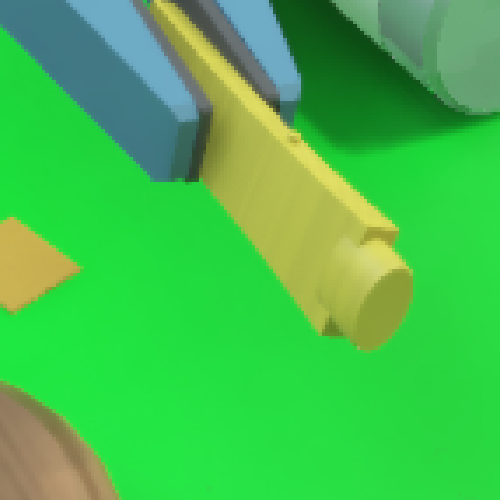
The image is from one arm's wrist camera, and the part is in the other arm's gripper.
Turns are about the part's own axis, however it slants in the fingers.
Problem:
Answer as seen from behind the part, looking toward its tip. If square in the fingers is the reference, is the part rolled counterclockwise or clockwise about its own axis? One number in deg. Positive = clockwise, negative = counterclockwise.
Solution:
-19
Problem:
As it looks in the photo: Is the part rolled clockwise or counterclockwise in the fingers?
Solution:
Clockwise
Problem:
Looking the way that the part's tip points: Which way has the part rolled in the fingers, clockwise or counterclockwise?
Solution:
Counterclockwise
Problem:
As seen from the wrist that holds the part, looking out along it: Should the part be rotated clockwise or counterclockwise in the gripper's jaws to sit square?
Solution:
Clockwise
